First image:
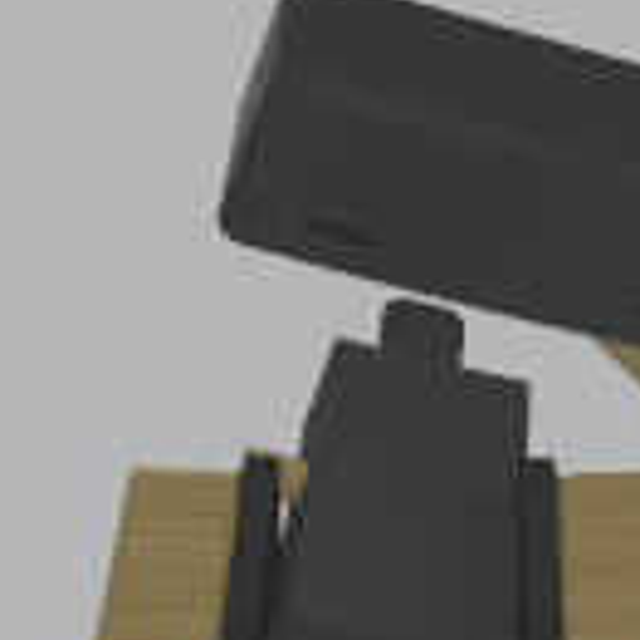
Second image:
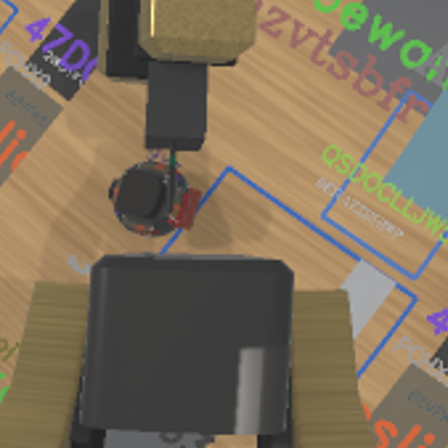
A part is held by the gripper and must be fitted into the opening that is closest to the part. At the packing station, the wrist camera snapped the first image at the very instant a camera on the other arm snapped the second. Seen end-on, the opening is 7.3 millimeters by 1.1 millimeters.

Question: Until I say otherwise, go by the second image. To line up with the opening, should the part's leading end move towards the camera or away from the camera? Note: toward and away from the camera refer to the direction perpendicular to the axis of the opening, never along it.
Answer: away

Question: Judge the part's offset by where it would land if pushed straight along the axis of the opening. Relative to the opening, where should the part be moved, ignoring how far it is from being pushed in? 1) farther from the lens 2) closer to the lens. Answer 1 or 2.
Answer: 1
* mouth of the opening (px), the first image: (339, 232)
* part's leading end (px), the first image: (426, 307)
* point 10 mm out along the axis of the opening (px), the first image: (330, 314)
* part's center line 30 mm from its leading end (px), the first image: (391, 600)
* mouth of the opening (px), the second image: (167, 253)
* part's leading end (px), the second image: (169, 211)
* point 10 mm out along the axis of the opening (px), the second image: (170, 192)
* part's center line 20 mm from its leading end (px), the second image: (176, 86)
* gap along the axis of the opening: 6.6 mm
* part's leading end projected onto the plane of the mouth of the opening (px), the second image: (167, 253)
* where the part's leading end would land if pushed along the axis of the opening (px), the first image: (428, 254)

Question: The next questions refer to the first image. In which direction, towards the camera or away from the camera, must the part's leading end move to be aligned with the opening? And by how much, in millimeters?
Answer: towards, 1.8 mm
